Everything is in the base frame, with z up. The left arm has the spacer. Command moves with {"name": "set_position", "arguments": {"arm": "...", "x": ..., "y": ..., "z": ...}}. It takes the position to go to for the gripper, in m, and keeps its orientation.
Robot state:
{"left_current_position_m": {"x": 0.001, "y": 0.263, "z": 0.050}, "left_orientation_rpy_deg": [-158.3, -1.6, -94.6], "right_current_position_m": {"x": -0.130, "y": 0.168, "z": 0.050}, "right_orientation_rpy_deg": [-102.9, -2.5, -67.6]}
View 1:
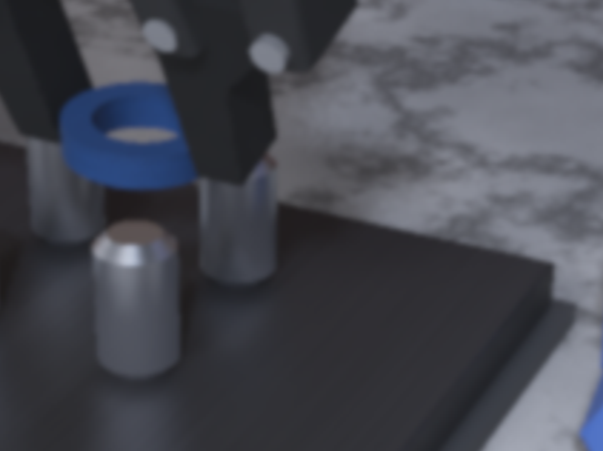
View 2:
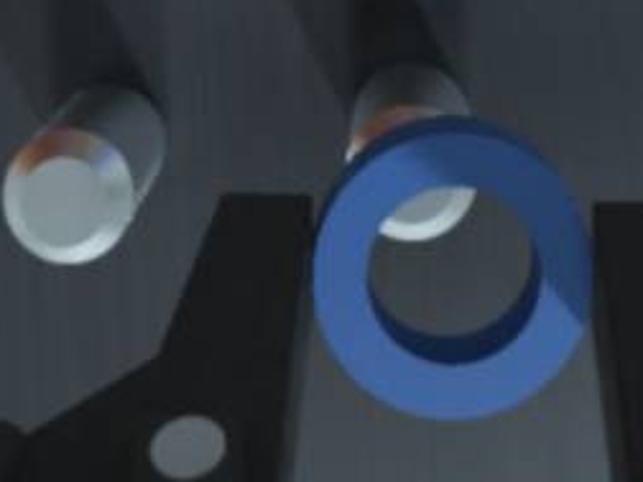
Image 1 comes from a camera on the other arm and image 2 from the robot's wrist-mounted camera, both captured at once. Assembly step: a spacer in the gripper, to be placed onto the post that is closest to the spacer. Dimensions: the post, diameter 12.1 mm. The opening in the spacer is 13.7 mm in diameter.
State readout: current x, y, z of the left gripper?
{"x": 0.001, "y": 0.263, "z": 0.050}

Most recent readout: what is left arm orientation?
[-158.3, -1.6, -94.6]

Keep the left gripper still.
{"name": "set_position", "arguments": {"arm": "left", "x": 0.001, "y": 0.263, "z": 0.050}}

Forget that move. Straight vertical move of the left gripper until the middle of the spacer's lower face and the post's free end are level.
{"name": "set_position", "arguments": {"arm": "left", "x": 0.001, "y": 0.263, "z": 0.036}}
